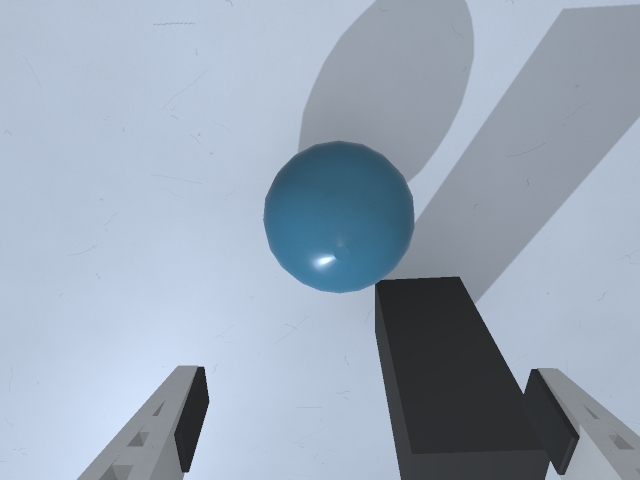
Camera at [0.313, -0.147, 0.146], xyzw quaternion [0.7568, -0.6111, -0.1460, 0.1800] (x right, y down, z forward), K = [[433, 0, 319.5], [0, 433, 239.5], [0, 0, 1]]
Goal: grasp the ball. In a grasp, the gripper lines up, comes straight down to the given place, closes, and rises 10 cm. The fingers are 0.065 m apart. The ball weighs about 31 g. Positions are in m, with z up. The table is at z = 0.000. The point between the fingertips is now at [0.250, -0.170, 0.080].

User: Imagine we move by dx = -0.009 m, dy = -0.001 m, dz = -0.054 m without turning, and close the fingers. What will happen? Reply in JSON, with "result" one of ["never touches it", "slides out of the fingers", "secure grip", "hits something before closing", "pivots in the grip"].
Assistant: {"result": "slides out of the fingers"}

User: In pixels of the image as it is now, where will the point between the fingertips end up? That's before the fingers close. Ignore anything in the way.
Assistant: [345, 281]

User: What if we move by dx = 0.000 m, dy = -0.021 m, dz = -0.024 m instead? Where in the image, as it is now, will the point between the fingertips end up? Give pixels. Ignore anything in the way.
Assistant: [438, 329]
